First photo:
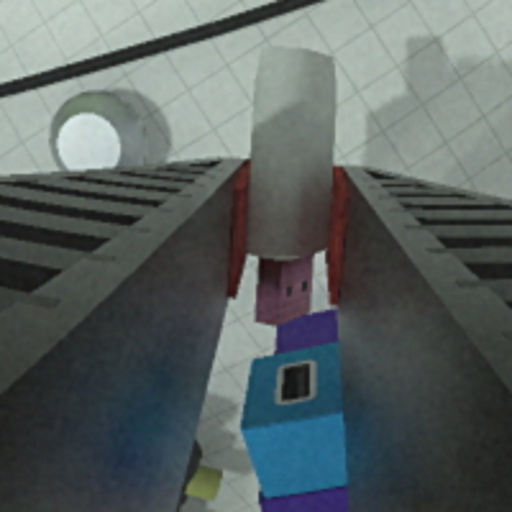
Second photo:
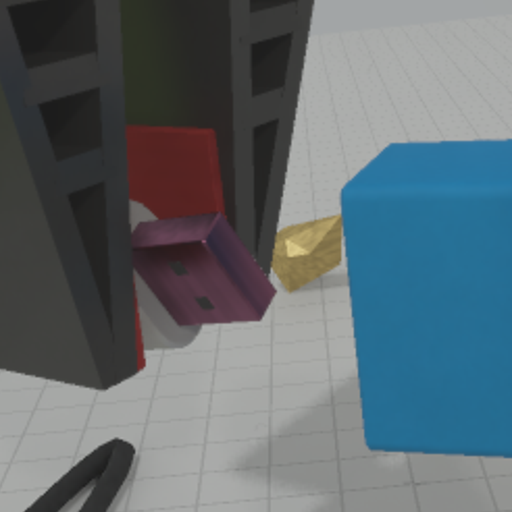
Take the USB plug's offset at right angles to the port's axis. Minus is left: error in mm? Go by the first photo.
0.8 mm
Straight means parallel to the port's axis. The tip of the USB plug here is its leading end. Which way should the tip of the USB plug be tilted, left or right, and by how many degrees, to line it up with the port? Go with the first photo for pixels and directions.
Right, 17.8 degrees
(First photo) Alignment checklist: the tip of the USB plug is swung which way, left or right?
left
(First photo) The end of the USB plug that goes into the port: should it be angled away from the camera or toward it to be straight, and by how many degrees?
Away from the camera, 7.8°
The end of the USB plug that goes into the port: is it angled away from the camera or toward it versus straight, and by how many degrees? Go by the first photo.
Toward the camera, 7.8°
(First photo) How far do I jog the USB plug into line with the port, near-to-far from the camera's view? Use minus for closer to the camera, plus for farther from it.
+2.2 mm
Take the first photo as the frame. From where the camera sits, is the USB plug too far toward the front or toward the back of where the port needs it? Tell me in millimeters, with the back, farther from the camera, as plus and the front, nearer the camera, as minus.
-2.2 mm
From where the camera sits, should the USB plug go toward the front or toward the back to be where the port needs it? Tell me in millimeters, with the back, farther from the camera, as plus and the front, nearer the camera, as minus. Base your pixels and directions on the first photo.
+2.2 mm
